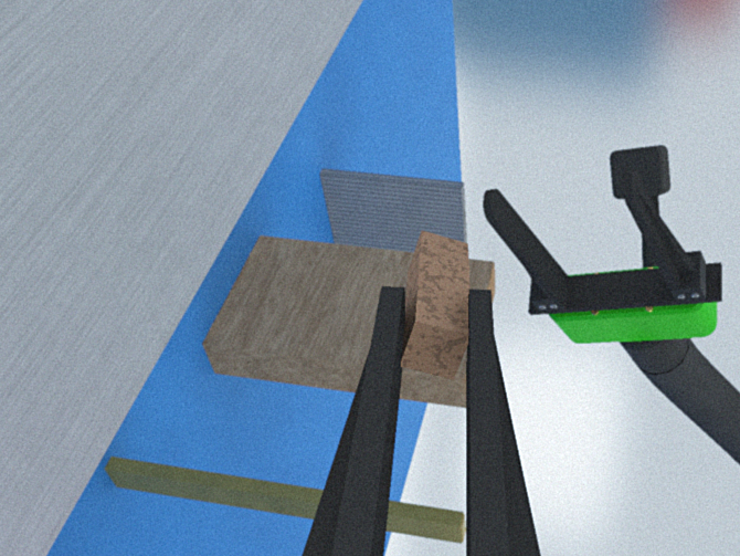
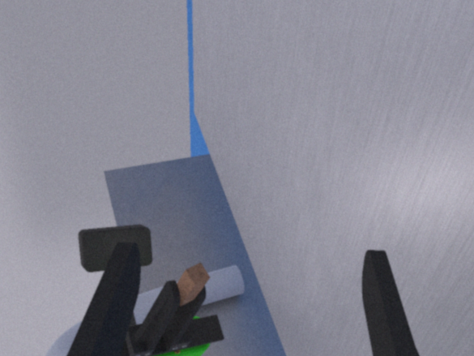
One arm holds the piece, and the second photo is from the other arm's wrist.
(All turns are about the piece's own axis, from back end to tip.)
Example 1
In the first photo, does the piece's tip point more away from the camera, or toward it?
Away
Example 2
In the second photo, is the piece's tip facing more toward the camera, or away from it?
Toward
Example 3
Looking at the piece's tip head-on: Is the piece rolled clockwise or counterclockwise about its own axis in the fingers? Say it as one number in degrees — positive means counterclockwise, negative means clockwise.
16
